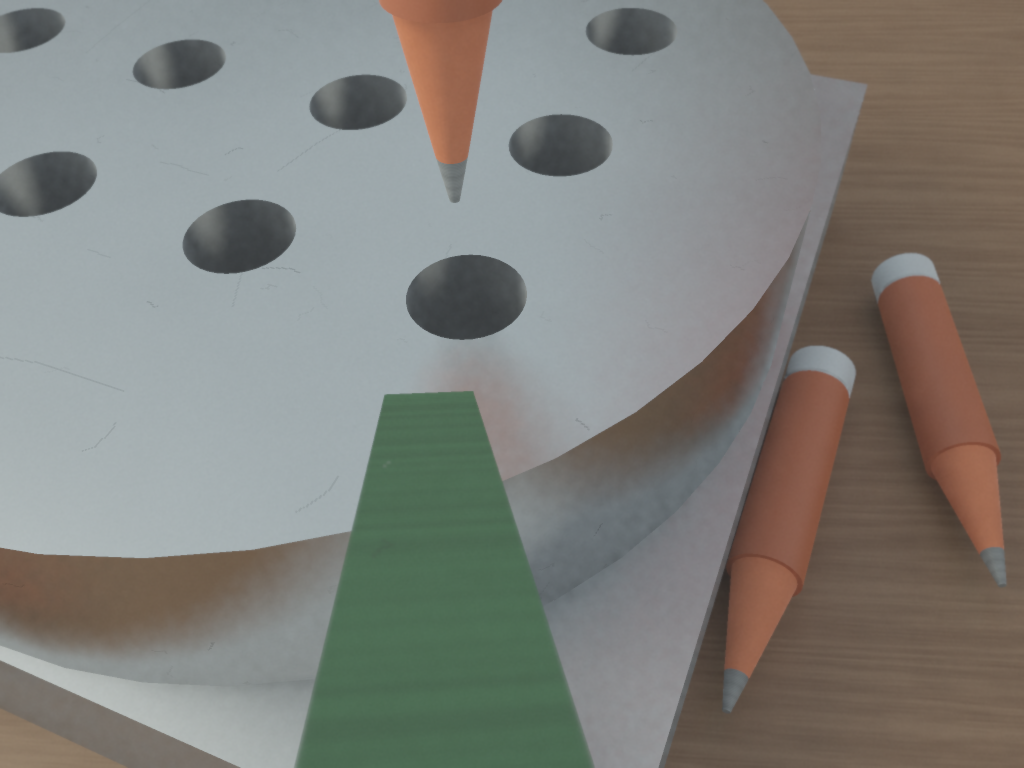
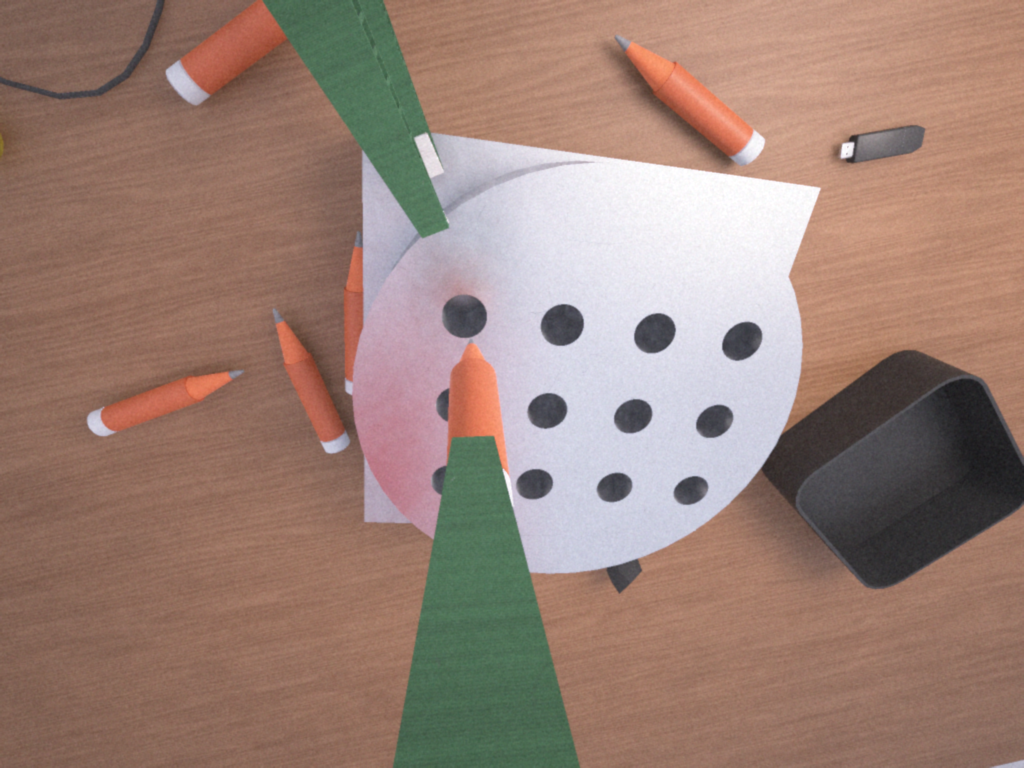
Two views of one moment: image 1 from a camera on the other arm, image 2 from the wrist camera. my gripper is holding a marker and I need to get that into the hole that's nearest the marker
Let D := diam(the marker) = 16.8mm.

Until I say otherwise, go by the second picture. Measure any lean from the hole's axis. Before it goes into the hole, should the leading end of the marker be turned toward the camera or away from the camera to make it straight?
away

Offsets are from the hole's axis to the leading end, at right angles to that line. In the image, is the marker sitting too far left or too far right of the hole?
Right

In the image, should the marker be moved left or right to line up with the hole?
Left

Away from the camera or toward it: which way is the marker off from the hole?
away

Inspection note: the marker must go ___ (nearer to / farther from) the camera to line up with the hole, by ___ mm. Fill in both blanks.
Nearer to, 5.7 mm

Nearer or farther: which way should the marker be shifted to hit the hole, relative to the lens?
Nearer
